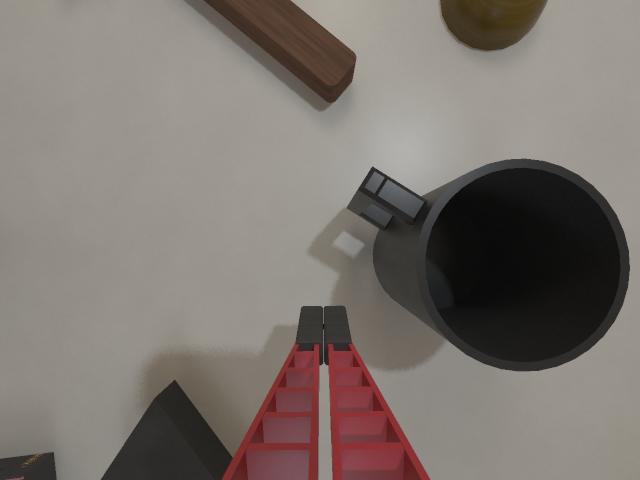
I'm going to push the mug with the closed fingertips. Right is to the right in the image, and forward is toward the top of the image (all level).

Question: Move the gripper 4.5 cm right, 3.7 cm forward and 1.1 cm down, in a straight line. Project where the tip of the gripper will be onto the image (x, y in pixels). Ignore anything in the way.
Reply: [410, 239]

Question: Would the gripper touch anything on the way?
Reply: Yes.

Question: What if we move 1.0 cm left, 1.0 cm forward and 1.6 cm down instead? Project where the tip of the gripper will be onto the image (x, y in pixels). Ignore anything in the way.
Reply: [304, 288]

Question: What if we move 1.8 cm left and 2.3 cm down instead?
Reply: [290, 305]
